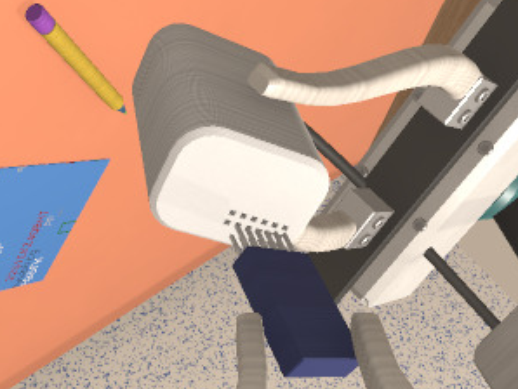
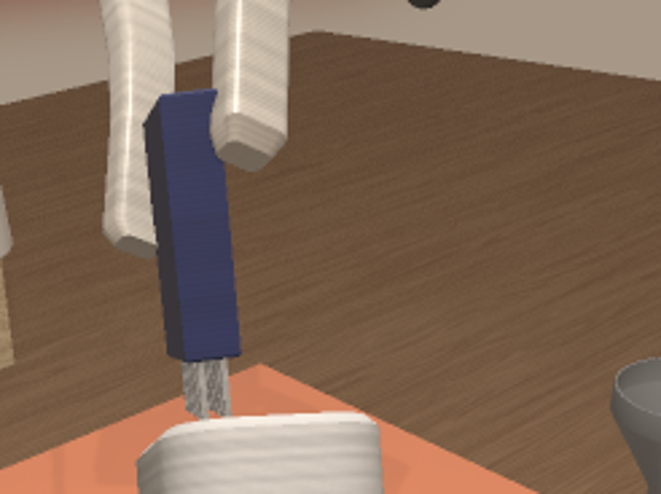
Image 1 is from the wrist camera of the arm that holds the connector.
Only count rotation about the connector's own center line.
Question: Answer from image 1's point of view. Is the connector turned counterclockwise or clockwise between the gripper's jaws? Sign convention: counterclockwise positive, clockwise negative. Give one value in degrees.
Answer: -31

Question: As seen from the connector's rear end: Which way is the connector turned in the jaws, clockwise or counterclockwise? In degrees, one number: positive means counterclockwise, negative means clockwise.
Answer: -31

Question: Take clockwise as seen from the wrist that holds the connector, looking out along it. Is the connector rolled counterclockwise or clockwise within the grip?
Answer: Clockwise

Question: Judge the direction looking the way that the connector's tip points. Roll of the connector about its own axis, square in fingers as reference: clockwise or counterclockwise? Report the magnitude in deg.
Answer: Clockwise, 31°
